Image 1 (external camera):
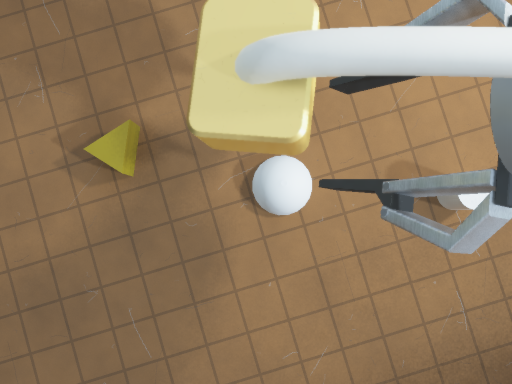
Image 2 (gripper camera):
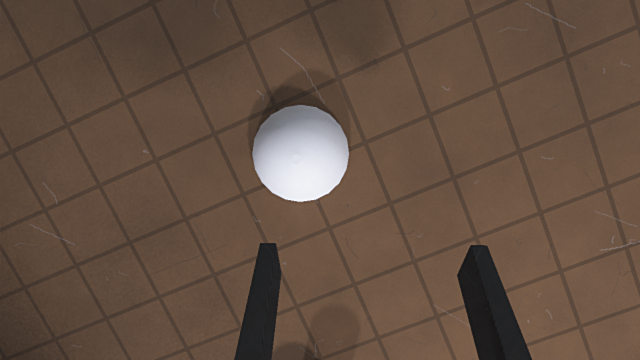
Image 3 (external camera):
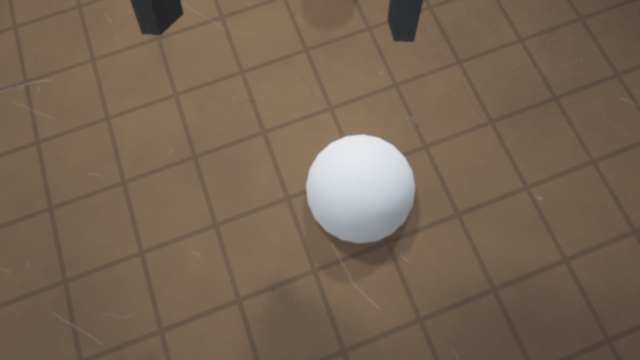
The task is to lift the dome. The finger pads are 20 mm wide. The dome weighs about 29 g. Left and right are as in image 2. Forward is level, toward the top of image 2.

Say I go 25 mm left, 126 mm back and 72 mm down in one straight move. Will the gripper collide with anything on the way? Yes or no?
No
